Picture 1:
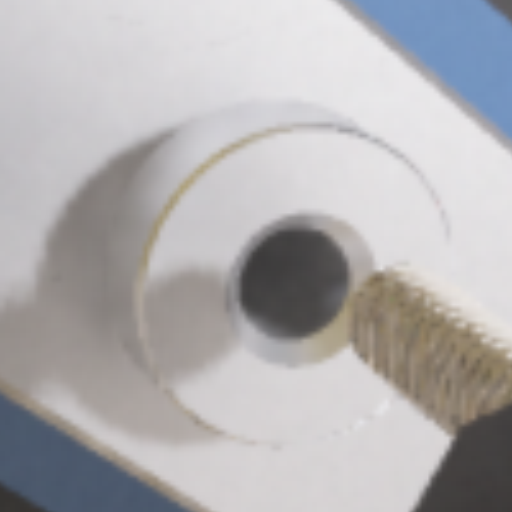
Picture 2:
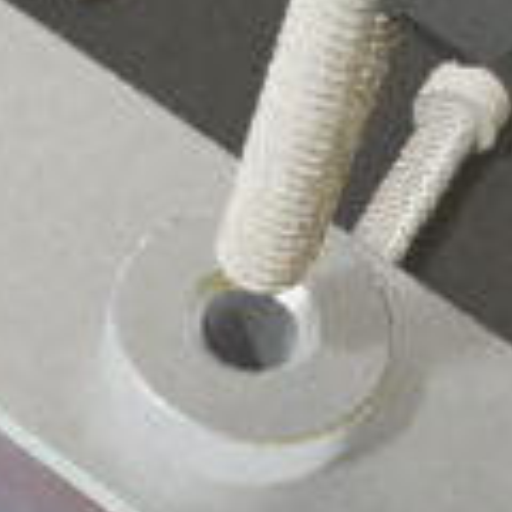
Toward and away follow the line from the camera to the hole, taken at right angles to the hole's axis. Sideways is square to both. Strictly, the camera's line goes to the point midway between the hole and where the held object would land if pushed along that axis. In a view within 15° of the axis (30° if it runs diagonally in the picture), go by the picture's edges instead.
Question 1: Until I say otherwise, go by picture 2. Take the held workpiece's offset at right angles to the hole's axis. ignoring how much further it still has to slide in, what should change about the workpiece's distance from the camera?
make it farther
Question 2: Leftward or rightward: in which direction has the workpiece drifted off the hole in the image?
Leftward
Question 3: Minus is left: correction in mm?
0.9 mm
